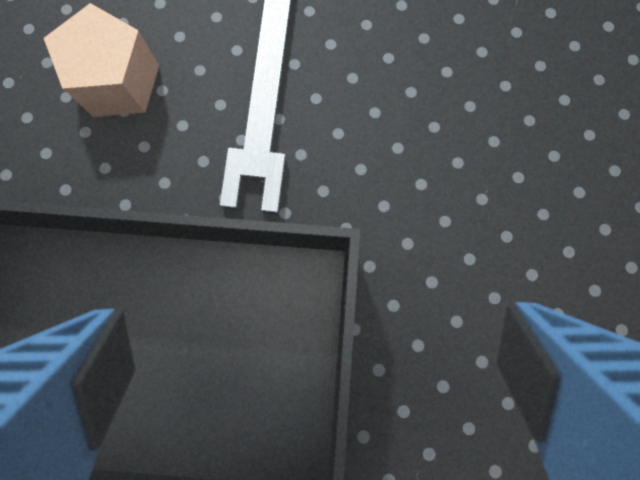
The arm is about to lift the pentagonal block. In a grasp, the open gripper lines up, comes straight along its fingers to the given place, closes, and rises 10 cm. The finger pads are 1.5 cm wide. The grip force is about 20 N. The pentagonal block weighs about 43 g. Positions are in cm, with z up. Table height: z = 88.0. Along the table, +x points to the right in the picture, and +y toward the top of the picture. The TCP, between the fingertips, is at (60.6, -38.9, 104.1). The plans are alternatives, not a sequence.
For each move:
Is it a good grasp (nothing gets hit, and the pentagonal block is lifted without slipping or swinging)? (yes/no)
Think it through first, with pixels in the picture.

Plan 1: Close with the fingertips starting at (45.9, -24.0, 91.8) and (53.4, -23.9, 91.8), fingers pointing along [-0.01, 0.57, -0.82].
Open fingertips: (14, 17) and (169, 16)
Their height above the table: 3.8 cm
Way in: clear.
The fingers overlap it by 0.1 cm from their tips.
They meet a corner or a slope.
That's too steep for friction to hold.
Answer: no

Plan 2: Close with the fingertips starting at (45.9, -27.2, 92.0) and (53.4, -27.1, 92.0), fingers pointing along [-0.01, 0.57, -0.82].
Open fingertips: (4, 77) and (165, 75)
Their height above the table: 4.0 cm
Way in: clear.
Between the pads: nothing. They close 0.3 cm short of it.
Answer: no
